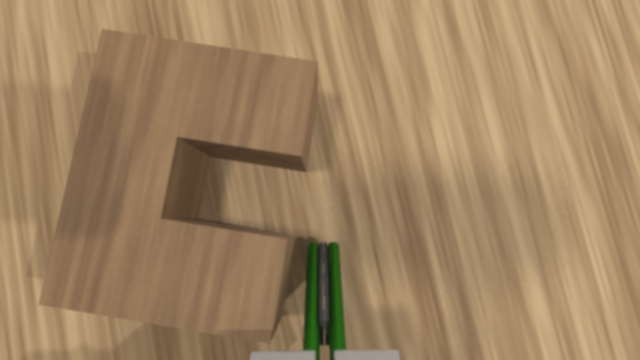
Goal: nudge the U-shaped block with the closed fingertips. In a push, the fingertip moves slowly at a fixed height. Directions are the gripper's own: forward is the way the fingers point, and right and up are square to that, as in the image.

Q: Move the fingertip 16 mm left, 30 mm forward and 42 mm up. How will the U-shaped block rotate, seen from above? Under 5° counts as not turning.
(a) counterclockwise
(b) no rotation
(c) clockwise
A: a

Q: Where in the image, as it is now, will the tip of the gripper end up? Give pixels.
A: (272, 98)

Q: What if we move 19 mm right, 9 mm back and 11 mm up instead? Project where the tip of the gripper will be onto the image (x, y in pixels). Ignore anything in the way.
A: (390, 244)

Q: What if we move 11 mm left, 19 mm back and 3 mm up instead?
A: (285, 289)
